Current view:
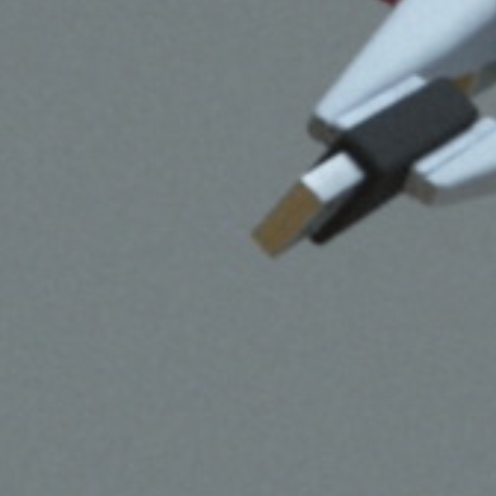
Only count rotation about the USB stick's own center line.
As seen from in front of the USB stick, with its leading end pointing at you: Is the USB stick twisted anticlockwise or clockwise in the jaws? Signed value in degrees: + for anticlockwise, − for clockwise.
-18.7
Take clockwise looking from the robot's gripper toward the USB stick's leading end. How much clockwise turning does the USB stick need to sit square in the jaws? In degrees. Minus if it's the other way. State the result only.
+18.7
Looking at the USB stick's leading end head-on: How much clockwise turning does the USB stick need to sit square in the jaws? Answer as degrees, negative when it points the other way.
-18.7
